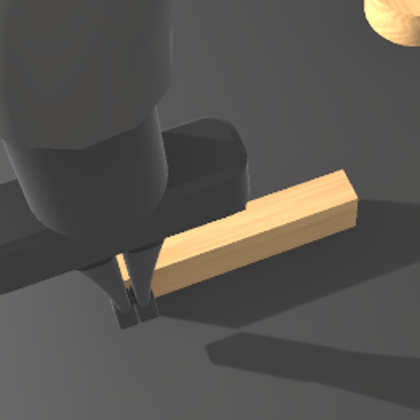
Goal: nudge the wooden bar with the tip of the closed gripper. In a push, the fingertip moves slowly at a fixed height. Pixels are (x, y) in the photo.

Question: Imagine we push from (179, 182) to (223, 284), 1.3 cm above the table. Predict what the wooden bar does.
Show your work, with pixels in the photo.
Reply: In the photo, it goes mostly down.
The center of mass is at (233, 238).
The push's line passes left of the center of mass.
Pushing down, left of the center of mass, turns it counterclockwise.
Answer: It slides, and turns counterclockwise by about 30° (seen from above).
